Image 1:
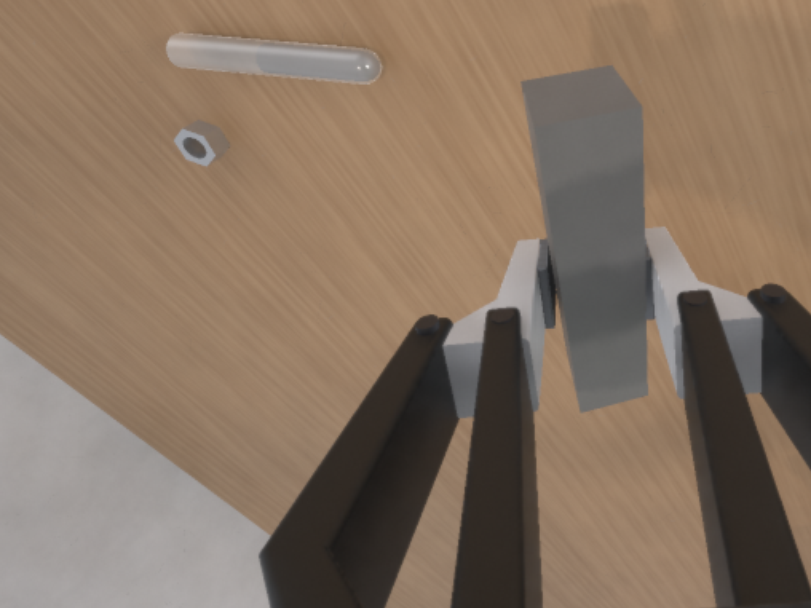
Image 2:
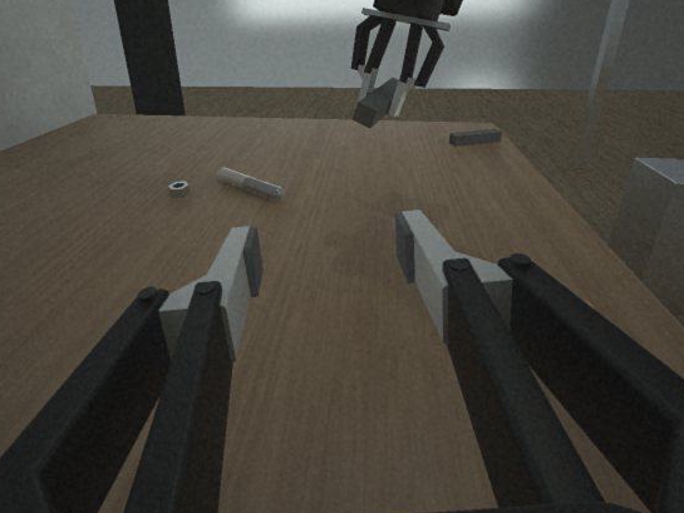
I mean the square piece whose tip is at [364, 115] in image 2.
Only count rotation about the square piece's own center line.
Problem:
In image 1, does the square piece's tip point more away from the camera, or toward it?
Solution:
Away
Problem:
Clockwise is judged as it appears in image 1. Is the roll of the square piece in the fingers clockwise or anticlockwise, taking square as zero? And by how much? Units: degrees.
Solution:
10 degrees anticlockwise
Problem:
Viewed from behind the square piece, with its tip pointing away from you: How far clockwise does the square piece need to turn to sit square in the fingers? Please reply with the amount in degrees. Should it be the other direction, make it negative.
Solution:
10
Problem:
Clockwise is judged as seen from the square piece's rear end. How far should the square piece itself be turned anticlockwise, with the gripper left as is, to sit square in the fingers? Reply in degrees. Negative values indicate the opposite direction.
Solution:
-10
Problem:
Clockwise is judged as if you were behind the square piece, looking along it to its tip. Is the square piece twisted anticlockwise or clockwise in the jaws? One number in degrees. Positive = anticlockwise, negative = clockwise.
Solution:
10
